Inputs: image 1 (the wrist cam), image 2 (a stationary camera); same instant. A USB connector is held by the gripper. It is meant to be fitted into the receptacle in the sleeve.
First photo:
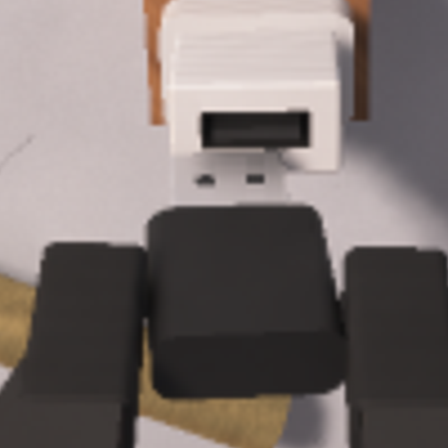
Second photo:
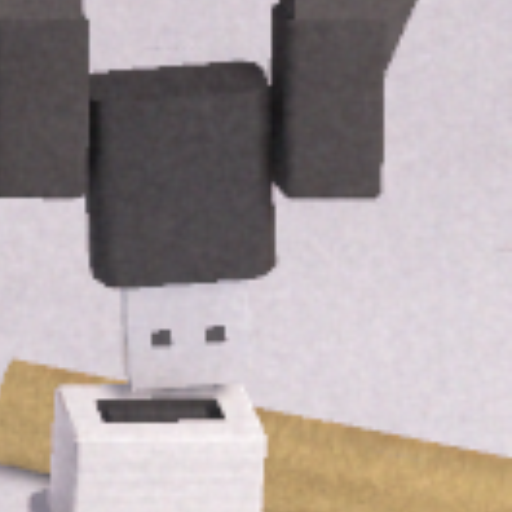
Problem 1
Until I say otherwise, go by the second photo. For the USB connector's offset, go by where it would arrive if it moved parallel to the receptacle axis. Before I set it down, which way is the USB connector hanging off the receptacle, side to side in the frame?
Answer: Right

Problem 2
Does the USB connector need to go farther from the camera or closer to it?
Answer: Closer to the camera, by 4 mm.

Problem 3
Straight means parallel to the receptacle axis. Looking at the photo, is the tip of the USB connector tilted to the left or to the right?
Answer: To the right.

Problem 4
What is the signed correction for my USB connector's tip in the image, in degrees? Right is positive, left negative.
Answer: -6°
